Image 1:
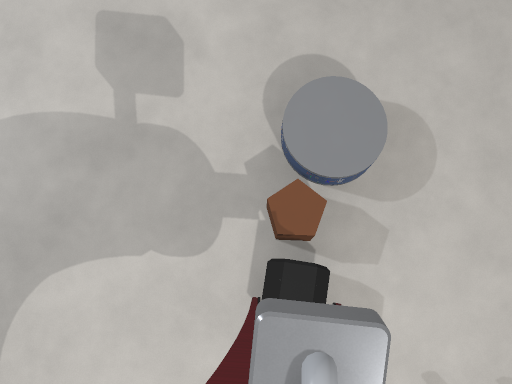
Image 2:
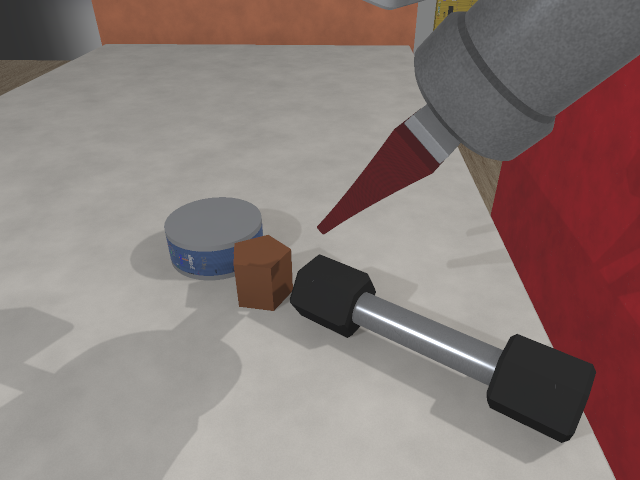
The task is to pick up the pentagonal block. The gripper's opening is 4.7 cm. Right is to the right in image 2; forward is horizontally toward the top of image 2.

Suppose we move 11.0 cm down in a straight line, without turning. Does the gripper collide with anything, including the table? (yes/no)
yes
